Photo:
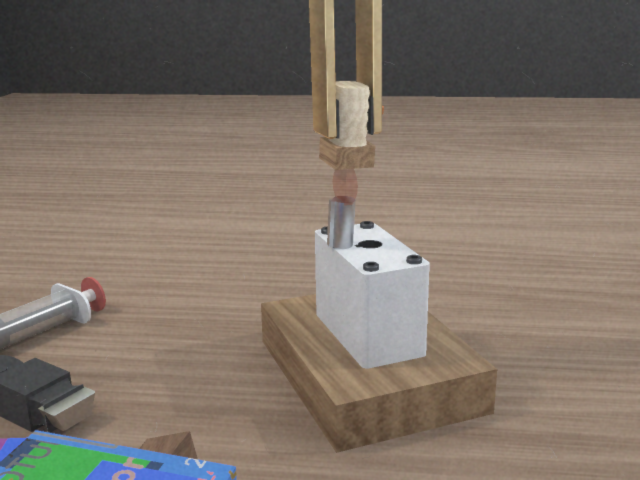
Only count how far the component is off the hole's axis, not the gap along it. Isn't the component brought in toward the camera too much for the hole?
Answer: Yes
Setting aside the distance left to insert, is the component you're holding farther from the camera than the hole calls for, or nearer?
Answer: Nearer
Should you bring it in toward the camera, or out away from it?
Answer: Out away from it
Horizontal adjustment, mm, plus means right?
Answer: 13 mm
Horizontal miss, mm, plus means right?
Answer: -13 mm
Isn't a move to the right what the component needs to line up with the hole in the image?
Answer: Yes
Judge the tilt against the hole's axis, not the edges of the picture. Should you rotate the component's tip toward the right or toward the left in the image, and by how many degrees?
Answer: Toward the right, 3.1°
